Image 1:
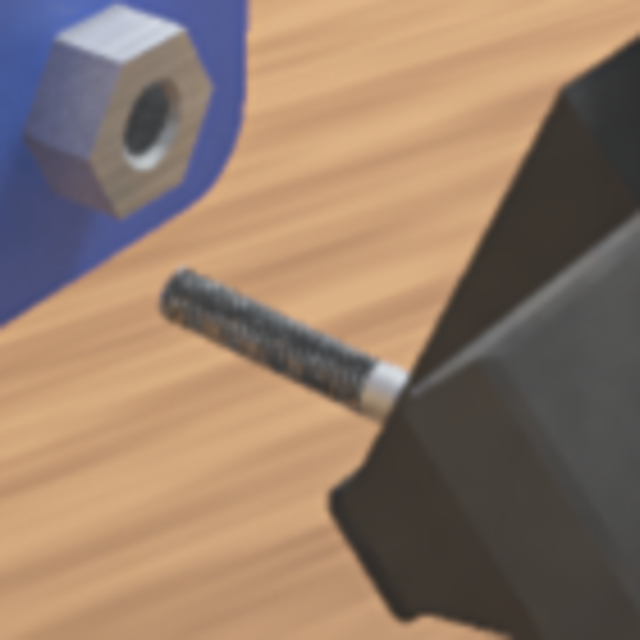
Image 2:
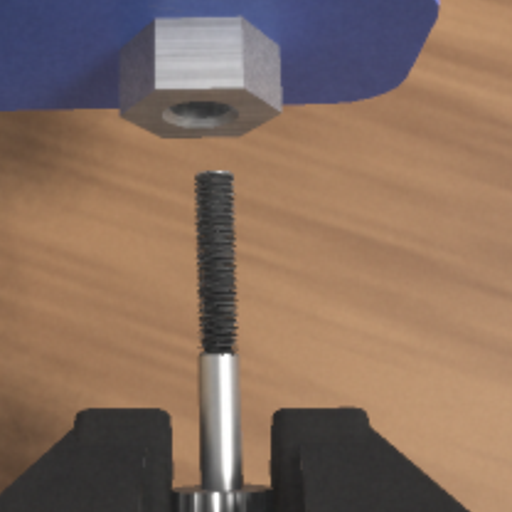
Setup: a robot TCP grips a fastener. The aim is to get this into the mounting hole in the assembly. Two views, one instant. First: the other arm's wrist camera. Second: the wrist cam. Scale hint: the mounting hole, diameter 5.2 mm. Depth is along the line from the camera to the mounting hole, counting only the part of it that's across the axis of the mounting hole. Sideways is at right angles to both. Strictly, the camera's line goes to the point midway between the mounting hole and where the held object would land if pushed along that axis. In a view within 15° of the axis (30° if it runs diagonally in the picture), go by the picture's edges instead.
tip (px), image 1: [174, 292]
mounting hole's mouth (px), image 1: [152, 123]
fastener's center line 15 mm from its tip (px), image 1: [349, 377]
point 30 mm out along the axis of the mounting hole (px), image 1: [527, 265]
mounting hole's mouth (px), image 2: [200, 115]
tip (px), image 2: [214, 174]
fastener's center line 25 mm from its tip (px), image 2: [220, 443]
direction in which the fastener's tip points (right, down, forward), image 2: [-0.02, -0.98, 0.21]
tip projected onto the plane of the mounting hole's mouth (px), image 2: [214, 161]
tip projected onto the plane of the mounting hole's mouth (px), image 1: [160, 286]
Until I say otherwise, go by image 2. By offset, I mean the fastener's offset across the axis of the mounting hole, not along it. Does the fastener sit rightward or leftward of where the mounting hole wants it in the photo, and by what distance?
Rightward, 1.1 mm
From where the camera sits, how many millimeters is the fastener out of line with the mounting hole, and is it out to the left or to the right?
1.1 mm, to the right
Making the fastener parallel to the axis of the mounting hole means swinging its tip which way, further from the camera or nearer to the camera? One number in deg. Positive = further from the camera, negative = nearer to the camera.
3
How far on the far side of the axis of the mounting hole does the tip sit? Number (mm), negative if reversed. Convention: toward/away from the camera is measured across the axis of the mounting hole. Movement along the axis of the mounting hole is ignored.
13.1
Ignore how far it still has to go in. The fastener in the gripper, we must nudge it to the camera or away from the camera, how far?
To the camera, 13.1 mm.
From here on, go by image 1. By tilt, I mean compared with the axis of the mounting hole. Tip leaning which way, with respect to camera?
Toward the camera.
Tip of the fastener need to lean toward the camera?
No
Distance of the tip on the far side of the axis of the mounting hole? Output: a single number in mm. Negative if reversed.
8.5
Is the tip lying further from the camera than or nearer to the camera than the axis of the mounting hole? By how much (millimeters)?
further, 8.5 mm
